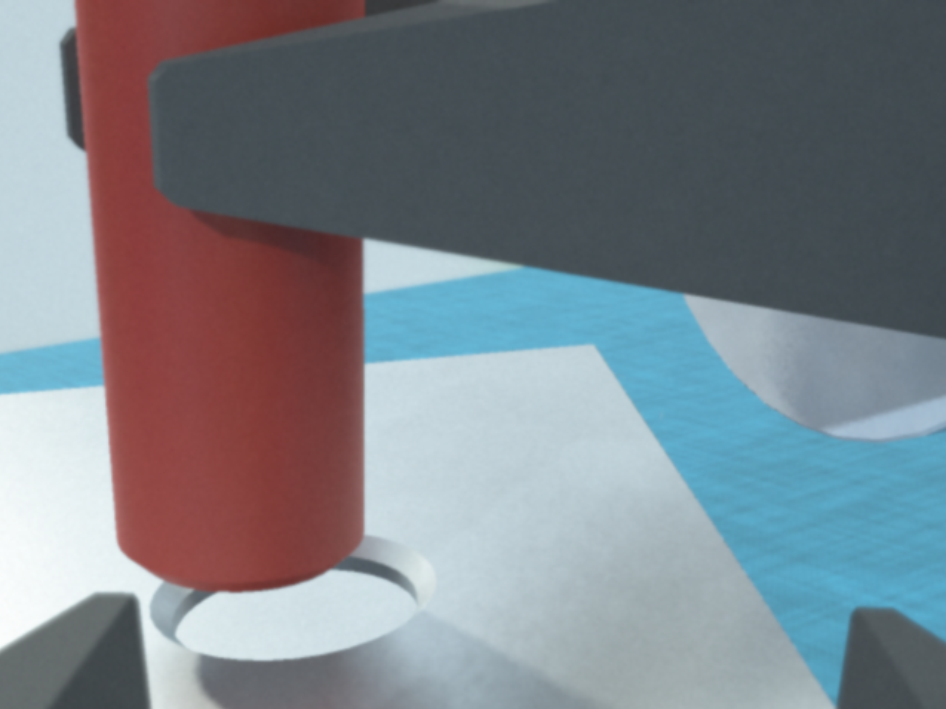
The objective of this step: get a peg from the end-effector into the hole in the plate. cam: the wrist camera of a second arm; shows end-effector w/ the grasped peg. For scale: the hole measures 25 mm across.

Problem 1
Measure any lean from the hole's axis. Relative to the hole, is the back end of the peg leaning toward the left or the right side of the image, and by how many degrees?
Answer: Toward the right side, 5 degrees
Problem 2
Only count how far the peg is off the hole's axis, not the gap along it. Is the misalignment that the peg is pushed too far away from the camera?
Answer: No
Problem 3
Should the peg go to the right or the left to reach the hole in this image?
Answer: The right
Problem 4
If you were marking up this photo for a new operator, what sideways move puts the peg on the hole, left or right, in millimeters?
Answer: Right, 4.5 mm
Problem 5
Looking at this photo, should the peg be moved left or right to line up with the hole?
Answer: It should be moved right.
